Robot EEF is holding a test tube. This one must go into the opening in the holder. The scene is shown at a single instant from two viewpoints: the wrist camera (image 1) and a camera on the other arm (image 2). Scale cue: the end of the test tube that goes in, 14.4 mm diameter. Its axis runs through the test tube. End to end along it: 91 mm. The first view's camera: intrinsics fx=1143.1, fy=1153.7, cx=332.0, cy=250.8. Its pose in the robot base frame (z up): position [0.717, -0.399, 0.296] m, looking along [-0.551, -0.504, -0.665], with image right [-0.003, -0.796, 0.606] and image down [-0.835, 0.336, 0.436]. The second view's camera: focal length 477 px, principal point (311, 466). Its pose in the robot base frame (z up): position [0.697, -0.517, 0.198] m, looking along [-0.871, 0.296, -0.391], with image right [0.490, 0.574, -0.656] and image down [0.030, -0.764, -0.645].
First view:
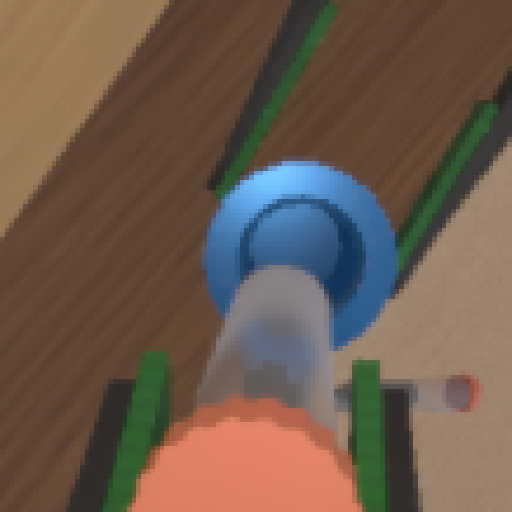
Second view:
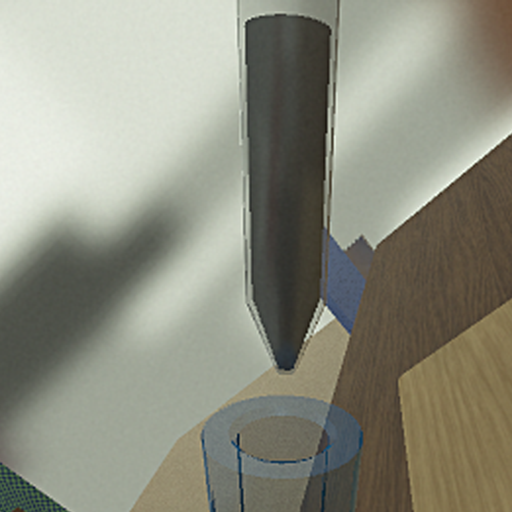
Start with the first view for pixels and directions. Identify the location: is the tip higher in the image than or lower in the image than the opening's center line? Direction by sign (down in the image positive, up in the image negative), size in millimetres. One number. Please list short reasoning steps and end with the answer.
Tip at (283, 297), opening at (301, 260)
Gap along the axis ≈ 9.8 mm
Pushed straight in, it lands at (281, 290)
Its miss has a component of 29.8 px down in the image
Scale that way ≈ 6.19 px/mm
Offset = 29.8 / 6.19 = 4.8 mm
=> 4.8

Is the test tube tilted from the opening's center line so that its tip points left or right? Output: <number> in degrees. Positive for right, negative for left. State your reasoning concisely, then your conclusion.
Tip at (283, 297)
50 mm back along its center line: (269, 386)
If it were straight, that would be at (291, 347)
The difference has a component of 22.7 px left
At about 9.06 px/mm, that's 22.7 / 9.06 = 2.5 mm
Its back end leans asin(2.5 / 50) = 3° that way, so its tip points right
=> 3

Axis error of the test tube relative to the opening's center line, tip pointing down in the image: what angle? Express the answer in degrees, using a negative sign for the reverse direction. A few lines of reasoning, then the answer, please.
Tip at (283, 297)
50 mm back along its center line: (269, 386)
If it were straight, that would be at (291, 347)
The difference has a component of 38.7 px down in the image
At about 9.04 px/mm, that's 38.7 / 9.04 = 4.3 mm
Its back end leans asin(4.3 / 50) = 5° that way, so its tip points up in the image
=> -5
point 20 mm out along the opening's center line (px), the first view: (306, 271)
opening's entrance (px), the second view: (282, 431)
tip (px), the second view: (285, 372)
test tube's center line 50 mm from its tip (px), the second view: (288, 30)
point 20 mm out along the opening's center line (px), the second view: (282, 330)
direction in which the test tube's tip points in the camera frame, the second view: [-0.03, 0.87, 0.49]
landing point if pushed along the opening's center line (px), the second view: (285, 416)
